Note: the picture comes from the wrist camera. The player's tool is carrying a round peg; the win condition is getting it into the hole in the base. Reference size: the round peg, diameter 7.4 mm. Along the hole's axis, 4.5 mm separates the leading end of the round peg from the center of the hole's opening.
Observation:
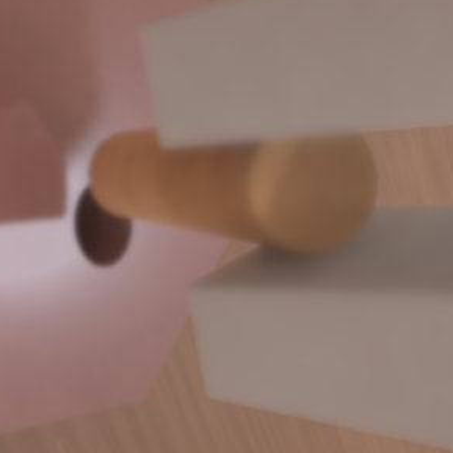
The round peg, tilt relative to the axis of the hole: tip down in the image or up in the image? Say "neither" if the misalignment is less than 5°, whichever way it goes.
neither
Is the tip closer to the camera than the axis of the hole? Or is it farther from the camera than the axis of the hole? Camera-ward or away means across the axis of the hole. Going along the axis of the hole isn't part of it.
Closer
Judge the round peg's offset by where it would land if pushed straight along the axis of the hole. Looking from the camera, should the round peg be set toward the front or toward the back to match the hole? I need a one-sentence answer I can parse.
It should be set toward the back.
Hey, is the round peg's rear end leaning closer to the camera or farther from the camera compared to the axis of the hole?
Closer
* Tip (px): (129, 173)
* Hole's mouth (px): (104, 223)
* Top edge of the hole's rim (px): (102, 178)
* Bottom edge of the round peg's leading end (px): (131, 216)
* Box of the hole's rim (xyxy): [73, 178, 132, 267]
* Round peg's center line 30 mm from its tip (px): (263, 181)
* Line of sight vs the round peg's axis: 15°
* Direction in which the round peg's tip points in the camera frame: [-0.29, -0.05, 0.96]
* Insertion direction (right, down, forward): [-0.78, 0.02, 0.62]
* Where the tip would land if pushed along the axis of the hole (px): (91, 176)
